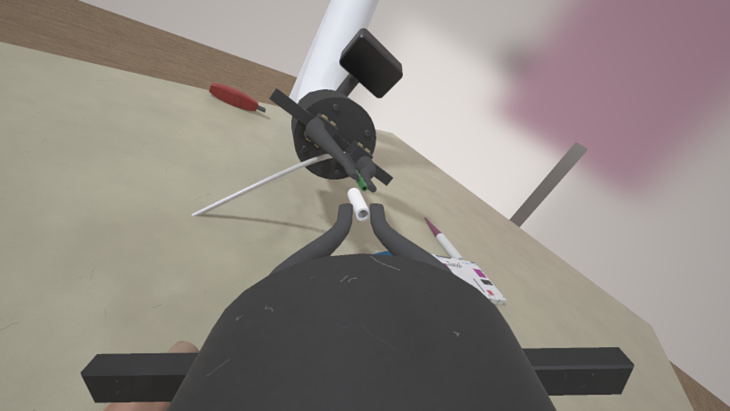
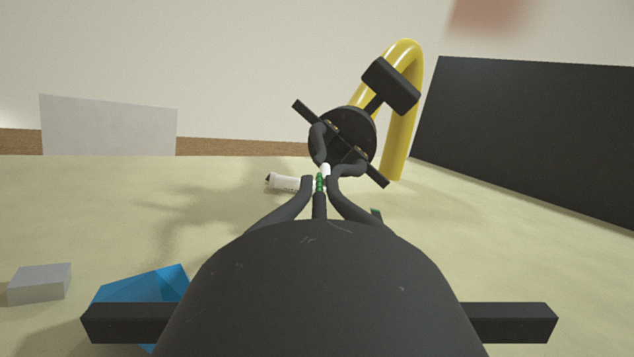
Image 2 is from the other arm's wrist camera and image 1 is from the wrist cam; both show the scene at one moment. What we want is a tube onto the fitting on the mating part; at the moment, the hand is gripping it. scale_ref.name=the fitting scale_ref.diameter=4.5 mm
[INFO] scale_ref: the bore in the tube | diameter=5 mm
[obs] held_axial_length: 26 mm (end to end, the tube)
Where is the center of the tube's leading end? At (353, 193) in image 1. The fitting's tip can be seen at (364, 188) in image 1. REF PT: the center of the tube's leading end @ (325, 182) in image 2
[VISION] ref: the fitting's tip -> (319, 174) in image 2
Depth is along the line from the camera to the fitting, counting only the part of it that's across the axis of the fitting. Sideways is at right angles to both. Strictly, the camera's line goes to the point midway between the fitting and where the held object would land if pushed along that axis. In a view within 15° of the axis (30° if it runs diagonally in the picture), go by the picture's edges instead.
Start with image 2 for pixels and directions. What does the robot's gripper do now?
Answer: Move the tube 3.4 mm left and 5.7 mm toward the camera. Then guide it straight on.

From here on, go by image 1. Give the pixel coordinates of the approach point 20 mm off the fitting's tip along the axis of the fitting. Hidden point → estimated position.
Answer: (373, 203)

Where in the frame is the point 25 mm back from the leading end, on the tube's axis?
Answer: (362, 214)

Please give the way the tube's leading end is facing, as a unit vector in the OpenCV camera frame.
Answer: [-0.21, -0.43, 0.88]

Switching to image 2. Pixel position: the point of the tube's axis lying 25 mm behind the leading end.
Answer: (324, 167)

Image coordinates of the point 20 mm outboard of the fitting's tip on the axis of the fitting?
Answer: (319, 162)

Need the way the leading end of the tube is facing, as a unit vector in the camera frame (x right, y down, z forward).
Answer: [-0.01, 0.39, -0.92]

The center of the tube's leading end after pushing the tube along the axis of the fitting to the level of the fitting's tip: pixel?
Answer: (325, 183)

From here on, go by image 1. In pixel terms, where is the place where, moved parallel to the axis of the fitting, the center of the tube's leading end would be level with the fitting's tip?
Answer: (353, 193)
